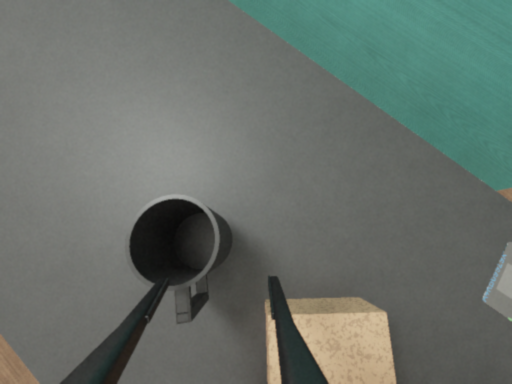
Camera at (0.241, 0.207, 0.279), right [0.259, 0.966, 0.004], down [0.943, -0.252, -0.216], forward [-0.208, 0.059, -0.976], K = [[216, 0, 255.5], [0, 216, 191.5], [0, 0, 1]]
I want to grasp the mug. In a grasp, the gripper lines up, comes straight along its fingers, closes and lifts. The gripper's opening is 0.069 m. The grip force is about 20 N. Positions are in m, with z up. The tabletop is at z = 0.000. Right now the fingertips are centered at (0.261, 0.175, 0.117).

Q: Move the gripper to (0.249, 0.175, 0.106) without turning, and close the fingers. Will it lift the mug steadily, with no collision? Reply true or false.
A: false

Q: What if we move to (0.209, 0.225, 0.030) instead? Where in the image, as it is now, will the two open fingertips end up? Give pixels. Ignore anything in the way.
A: (233, 209) and (292, 208)

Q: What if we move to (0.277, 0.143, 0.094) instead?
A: (144, 308) and (232, 306)
